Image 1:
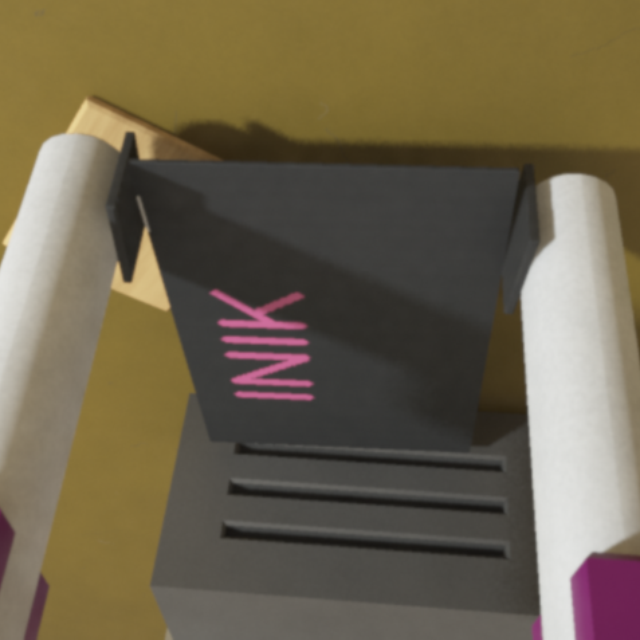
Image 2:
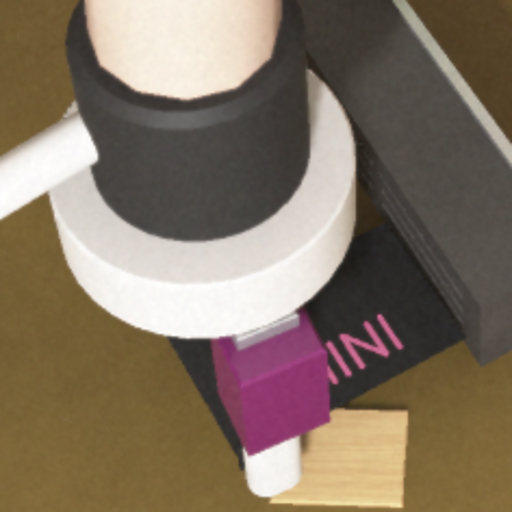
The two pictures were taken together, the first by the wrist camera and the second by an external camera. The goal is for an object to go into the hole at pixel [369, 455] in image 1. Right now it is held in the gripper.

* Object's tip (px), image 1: [338, 445]
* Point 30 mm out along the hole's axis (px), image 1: [372, 378]
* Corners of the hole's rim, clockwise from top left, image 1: [238, 441], [503, 458], [503, 469], [237, 451]
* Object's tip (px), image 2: [425, 278]
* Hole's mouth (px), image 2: [421, 261]
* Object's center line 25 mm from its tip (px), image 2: [362, 311]
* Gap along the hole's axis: 2.2 mm
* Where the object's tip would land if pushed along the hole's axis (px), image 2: [430, 276]
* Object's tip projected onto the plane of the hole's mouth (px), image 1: [339, 450]
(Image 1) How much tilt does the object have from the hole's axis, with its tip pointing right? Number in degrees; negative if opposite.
1
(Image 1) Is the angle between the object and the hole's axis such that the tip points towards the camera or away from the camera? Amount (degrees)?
2 degrees away
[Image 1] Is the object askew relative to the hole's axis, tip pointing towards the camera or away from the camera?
Away
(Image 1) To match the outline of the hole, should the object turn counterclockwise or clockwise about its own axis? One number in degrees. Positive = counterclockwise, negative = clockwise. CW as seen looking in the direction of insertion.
-1
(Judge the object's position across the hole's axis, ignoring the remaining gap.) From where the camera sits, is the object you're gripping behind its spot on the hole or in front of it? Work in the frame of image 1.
Behind
